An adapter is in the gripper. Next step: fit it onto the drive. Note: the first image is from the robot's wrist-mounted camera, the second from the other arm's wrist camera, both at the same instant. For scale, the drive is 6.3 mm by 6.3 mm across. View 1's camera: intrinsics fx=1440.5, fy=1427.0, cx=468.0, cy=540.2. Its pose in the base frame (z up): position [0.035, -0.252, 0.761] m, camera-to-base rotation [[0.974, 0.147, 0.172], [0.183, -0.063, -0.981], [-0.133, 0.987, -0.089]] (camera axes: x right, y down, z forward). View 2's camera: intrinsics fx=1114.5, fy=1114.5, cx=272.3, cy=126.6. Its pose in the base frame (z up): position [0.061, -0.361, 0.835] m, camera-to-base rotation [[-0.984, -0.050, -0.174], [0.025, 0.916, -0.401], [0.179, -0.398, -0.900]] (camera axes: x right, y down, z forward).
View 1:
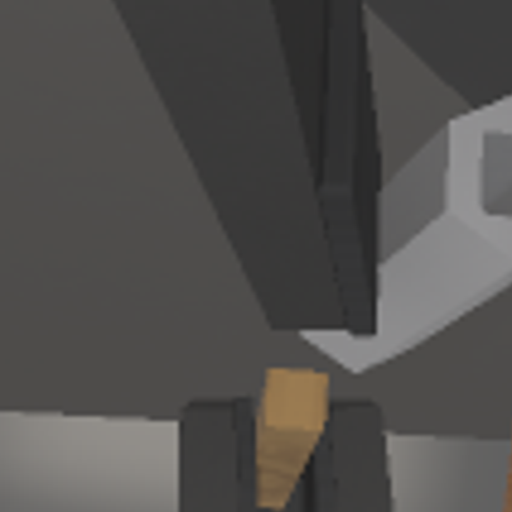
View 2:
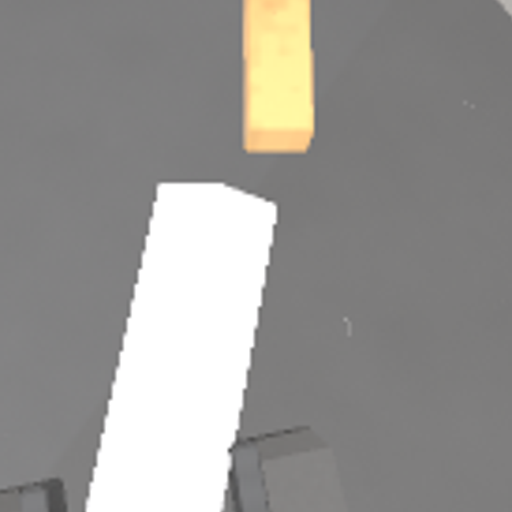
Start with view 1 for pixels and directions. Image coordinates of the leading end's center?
[356, 309]
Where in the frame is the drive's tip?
[296, 399]
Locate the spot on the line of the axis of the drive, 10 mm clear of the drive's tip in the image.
[303, 380]
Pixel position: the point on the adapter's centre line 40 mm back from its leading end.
[507, 189]
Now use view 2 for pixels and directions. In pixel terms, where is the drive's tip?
[278, 140]
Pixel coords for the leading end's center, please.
[218, 203]
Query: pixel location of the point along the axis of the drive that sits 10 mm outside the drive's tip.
[280, 237]
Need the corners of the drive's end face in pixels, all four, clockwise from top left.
[249, 128], [314, 129], [305, 152], [244, 150]
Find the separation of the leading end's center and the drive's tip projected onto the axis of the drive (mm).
4 mm
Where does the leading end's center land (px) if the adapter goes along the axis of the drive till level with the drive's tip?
[218, 171]
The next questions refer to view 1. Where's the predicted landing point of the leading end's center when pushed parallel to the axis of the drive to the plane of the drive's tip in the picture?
[353, 318]
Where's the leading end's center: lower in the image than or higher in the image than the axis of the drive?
Higher
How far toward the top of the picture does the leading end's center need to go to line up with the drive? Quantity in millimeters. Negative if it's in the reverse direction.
-9
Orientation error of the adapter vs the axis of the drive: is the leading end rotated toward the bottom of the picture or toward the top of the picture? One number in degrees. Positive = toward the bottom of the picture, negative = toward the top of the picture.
0
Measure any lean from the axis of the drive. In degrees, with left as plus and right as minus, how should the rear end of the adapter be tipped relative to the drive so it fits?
+11°
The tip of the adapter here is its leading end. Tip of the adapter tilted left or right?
Left
